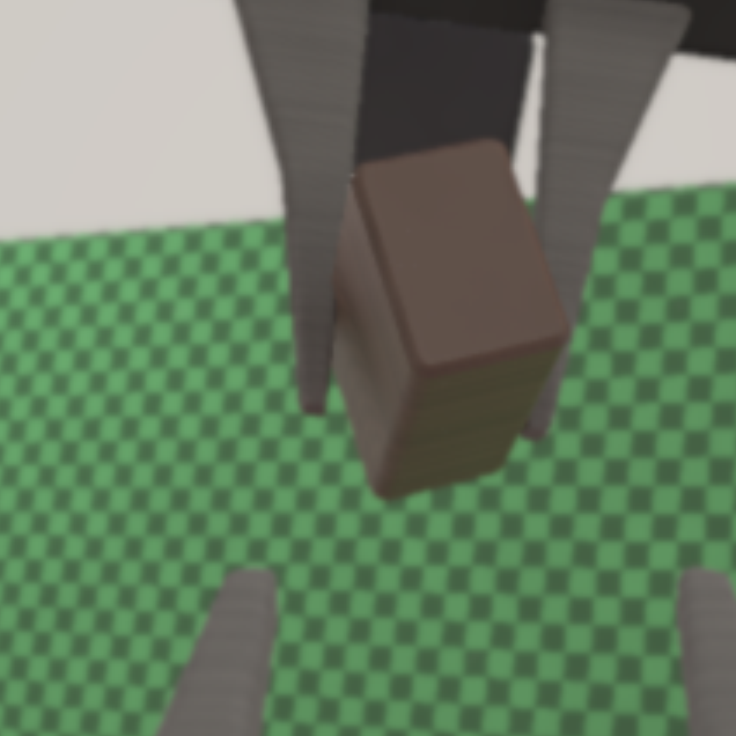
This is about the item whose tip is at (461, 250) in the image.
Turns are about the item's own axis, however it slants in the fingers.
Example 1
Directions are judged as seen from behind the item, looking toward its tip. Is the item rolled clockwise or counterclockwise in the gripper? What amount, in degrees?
21° clockwise
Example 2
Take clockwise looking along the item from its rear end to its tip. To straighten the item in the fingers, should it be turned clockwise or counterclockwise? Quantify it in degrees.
21° counterclockwise
